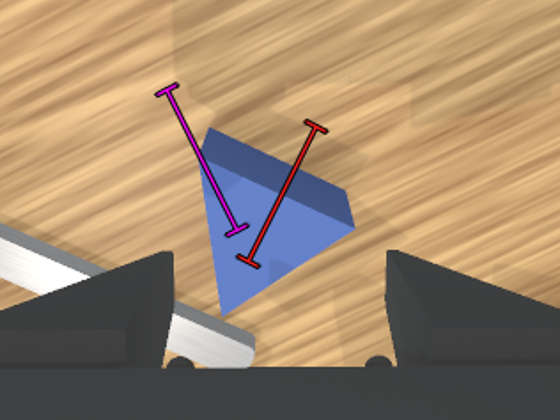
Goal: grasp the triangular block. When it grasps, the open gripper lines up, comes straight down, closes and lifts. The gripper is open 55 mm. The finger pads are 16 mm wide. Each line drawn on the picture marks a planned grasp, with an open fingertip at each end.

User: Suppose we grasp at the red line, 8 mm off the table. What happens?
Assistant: A finger hits the triangular block on the way in.
